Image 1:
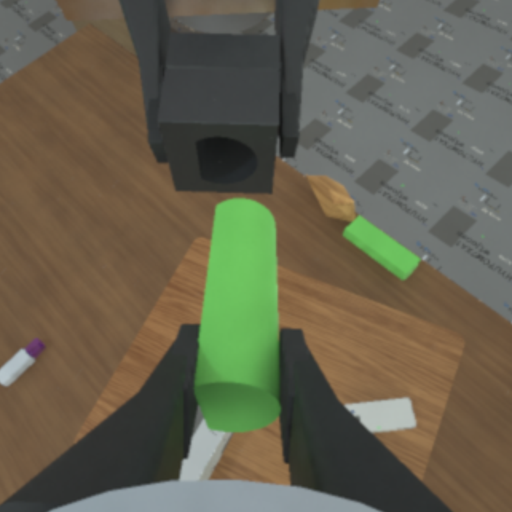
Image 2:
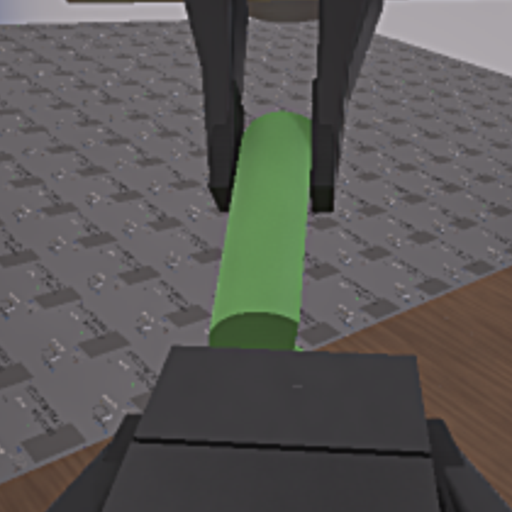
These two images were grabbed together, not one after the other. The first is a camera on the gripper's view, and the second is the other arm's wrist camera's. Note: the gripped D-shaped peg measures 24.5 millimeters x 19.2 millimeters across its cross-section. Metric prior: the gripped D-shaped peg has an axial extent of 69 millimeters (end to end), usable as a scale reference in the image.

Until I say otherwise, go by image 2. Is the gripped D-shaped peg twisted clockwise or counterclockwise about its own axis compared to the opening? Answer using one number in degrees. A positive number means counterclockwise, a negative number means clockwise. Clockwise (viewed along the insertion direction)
7
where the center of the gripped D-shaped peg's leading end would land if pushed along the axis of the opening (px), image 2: [245, 431]
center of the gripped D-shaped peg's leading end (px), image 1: [240, 227]
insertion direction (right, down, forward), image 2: [-0.08, 0.54, -0.84]
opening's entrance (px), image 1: [221, 162]
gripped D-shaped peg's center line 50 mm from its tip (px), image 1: [233, 343]
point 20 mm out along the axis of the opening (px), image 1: [217, 206]
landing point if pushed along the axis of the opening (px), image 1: [243, 159]
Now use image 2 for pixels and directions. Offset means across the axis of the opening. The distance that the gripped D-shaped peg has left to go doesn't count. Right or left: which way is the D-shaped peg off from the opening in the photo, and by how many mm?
Left, 8.9 mm
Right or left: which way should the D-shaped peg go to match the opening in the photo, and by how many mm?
Right, 8.9 mm
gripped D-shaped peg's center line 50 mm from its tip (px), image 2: [279, 195]
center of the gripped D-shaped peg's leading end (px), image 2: [262, 346]
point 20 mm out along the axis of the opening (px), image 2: [299, 380]
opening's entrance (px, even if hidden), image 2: [292, 442]
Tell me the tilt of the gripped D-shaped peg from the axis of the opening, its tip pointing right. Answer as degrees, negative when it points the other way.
3
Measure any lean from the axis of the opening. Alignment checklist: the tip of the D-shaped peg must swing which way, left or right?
left
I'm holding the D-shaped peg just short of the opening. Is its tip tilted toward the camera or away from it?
Away from the camera.
